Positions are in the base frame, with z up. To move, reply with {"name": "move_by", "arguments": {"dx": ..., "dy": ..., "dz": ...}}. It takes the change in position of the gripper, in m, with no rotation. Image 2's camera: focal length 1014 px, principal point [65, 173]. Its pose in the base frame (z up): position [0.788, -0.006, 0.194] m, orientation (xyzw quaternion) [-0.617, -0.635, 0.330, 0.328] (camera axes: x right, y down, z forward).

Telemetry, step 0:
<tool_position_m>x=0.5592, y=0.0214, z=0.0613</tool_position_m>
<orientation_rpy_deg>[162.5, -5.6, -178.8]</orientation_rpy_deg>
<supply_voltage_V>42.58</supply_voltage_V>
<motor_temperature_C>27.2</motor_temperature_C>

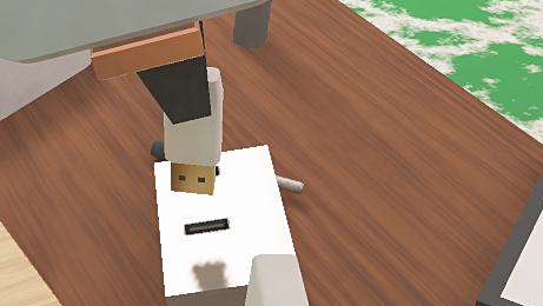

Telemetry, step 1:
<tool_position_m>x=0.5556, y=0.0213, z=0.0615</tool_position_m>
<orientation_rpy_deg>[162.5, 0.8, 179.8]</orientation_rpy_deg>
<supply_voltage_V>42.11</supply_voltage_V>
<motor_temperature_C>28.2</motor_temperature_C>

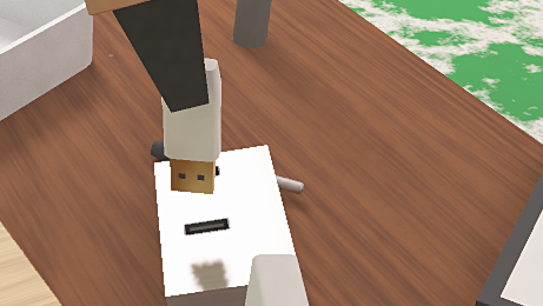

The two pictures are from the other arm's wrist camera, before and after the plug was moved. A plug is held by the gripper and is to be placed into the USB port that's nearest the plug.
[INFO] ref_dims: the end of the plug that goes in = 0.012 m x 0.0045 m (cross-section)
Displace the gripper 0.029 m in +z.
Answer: {"name": "move_by", "arguments": {"dx": 0.0000, "dy": 0.0000, "dz": 0.0290}}
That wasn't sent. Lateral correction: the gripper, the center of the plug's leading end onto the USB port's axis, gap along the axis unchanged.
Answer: {"name": "move_by", "arguments": {"dx": 0.0020, "dy": 0.0020, "dz": 0.0004}}
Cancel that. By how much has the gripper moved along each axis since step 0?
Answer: x=-0.0036, y=-0.0001, z=0.0002
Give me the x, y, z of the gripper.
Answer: x=0.5556, y=0.0213, z=0.0615
